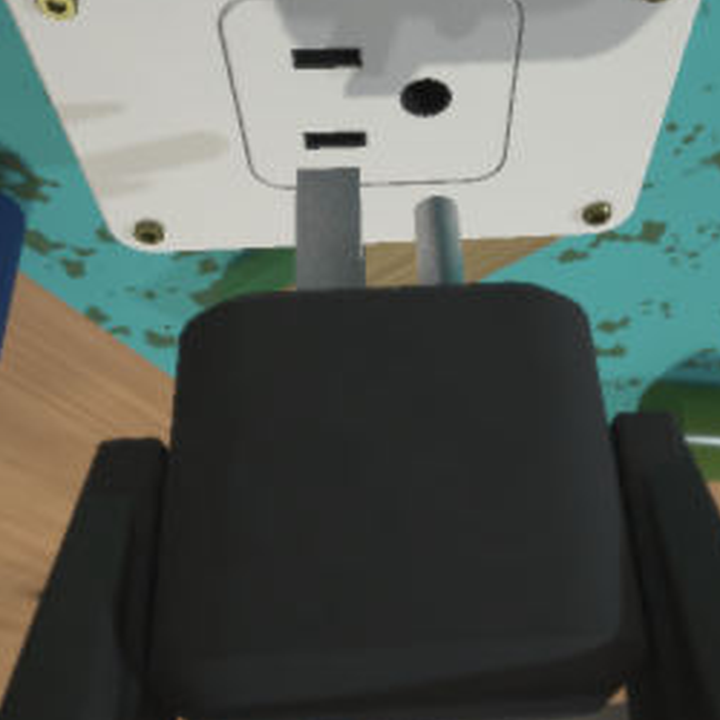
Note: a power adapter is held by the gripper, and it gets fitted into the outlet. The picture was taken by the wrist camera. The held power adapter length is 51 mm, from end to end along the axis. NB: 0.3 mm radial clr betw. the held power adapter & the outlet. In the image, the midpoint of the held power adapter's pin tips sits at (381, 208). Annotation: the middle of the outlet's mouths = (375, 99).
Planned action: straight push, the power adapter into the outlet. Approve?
Yes. It's lined up and straight, so slide it straight in.
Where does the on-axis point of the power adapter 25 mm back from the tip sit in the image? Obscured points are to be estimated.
(390, 417)
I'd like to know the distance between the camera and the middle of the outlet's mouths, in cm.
11.1 cm
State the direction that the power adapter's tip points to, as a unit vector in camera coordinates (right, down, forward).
[-0.07, -0.86, 0.51]
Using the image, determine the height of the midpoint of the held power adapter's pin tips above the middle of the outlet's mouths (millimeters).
16.3
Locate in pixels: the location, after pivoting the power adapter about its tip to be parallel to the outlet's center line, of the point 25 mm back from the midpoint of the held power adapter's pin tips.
(391, 417)
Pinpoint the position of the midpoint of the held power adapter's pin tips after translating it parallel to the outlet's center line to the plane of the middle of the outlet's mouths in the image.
(375, 99)
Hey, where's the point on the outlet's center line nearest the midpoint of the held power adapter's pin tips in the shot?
(380, 209)
